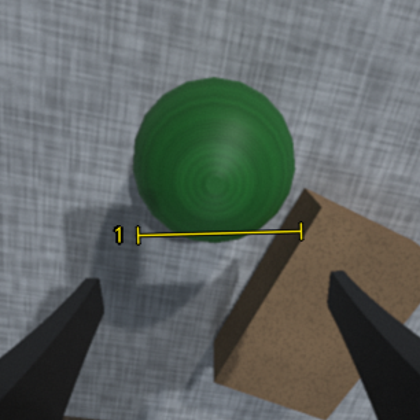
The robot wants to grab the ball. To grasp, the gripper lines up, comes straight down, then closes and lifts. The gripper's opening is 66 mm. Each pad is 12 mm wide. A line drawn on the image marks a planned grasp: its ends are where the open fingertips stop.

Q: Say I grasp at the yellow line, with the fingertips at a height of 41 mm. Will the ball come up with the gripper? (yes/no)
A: no
